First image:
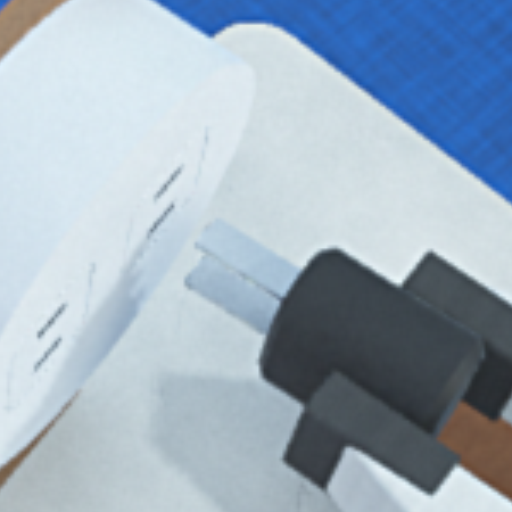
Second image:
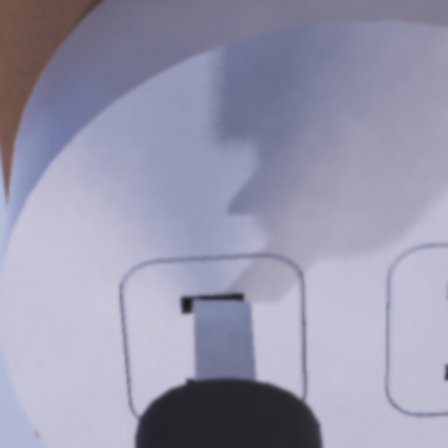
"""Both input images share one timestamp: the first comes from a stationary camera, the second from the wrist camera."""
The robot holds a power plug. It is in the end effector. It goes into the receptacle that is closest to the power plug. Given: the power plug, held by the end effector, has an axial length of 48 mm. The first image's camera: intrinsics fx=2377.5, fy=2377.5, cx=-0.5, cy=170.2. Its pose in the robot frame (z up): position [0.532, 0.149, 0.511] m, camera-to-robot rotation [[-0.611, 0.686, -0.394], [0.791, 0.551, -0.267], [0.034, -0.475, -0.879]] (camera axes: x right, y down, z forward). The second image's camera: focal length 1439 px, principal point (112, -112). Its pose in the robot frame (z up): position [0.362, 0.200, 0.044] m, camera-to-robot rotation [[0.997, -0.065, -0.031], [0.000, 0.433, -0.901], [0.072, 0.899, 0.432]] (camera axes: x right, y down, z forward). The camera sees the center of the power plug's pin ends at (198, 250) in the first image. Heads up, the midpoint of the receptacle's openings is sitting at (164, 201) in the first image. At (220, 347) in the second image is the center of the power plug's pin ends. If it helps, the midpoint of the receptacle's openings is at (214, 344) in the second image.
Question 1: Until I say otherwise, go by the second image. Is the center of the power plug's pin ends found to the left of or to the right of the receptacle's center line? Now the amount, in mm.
Right, 0.6 mm
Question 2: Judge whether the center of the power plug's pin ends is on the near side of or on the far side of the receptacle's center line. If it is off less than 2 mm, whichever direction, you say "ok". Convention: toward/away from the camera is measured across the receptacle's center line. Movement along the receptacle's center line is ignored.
Near side
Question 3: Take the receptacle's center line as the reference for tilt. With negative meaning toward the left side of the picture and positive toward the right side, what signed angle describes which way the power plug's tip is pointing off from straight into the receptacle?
+2°
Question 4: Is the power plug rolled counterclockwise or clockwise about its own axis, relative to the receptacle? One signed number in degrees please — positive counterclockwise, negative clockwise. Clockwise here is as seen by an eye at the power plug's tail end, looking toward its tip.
-4
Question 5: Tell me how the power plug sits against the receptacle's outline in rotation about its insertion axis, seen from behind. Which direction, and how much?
Clockwise, 4 degrees
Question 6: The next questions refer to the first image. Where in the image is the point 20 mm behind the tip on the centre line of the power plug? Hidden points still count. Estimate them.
(301, 315)
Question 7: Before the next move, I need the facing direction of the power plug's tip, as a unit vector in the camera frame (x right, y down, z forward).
[-0.81, -0.52, 0.26]
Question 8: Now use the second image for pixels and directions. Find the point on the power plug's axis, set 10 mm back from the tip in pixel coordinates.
(222, 415)
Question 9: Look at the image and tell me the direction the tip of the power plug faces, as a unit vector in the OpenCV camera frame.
[0.04, -0.44, 0.90]
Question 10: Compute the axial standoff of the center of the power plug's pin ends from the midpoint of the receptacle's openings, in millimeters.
8.0 mm
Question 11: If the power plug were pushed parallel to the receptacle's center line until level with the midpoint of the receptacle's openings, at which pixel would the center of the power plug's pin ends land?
(215, 297)
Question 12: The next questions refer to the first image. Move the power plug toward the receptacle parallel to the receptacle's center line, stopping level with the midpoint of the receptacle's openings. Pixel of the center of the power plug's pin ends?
(159, 223)
